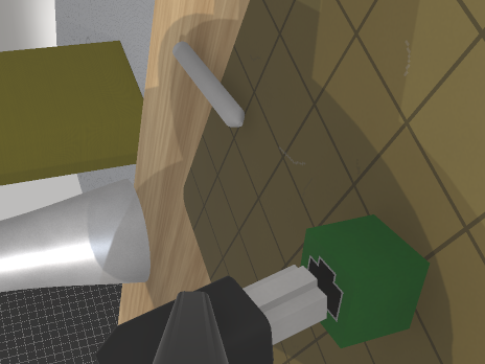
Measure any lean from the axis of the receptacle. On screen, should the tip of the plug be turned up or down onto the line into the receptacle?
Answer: down
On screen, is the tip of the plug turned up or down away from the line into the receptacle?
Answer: up
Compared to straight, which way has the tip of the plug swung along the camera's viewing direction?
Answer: Toward the camera
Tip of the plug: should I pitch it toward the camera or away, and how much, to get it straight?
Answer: Away, 3°
